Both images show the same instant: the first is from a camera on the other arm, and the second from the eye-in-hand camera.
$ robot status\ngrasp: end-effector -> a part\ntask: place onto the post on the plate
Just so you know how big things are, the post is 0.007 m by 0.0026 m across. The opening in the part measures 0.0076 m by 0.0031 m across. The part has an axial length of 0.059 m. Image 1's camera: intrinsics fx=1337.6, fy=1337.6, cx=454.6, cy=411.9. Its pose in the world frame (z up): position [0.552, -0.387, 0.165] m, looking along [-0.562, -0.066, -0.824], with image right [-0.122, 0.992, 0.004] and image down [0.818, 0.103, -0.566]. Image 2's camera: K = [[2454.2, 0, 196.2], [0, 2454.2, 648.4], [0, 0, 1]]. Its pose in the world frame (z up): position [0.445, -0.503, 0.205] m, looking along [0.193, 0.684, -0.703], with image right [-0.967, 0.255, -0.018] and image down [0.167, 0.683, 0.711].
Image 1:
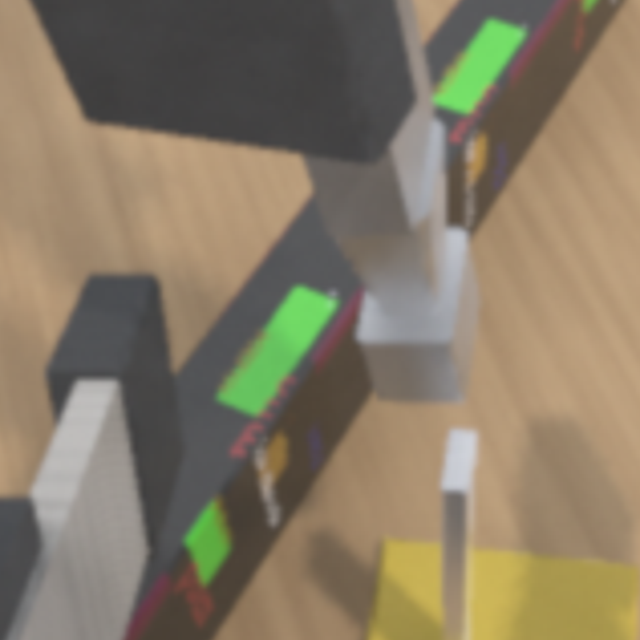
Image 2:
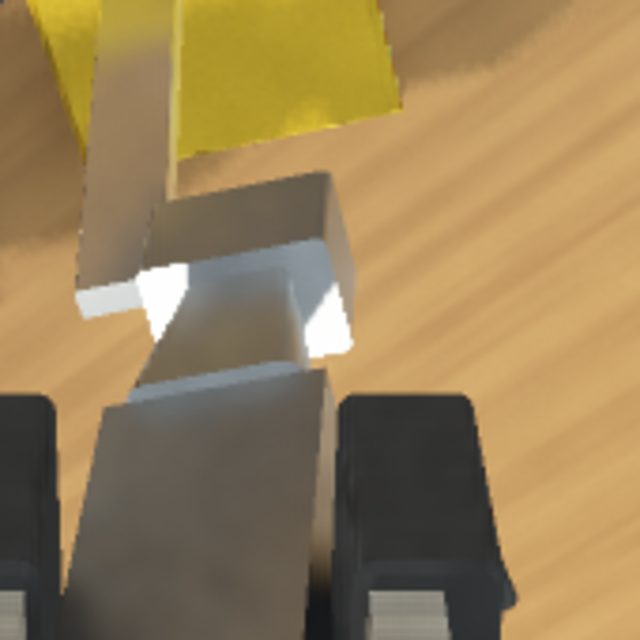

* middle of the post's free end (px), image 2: [122, 296]
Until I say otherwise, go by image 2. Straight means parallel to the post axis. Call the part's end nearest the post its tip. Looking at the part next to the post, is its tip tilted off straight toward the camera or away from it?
Its tip is tilted off away from the camera.
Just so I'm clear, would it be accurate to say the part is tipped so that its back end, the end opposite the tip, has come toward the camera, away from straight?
Yes
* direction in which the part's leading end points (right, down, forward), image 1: [0.14, 0.55, 0.83]
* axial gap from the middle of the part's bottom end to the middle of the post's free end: 2.3 mm
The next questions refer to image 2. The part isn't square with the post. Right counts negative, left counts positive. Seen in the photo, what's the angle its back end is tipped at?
4°
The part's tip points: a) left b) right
b
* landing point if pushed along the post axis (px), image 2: [254, 220]
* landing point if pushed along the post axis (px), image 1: [430, 362]
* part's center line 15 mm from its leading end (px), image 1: [405, 253]
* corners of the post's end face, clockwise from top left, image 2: [73, 292], [162, 274], [171, 300], [83, 318]
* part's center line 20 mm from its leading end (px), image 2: [234, 384]
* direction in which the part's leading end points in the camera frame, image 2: [0.09, -0.61, 0.78]
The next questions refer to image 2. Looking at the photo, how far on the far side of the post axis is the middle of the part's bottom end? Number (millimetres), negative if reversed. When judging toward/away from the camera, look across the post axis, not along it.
-7.4
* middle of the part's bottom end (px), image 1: [430, 348]
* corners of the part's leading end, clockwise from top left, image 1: [395, 295], [481, 296], [467, 405], [377, 403]
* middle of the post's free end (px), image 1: [458, 459]
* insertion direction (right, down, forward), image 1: [0.00, 0.57, 0.82]
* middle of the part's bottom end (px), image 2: [254, 239]
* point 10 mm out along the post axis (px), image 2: [117, 380]
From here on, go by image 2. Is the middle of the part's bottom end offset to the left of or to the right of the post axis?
right
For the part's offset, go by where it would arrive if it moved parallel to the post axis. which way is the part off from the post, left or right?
right
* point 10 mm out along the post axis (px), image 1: [459, 401]
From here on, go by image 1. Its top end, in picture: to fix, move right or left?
right
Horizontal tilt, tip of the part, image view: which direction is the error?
Right
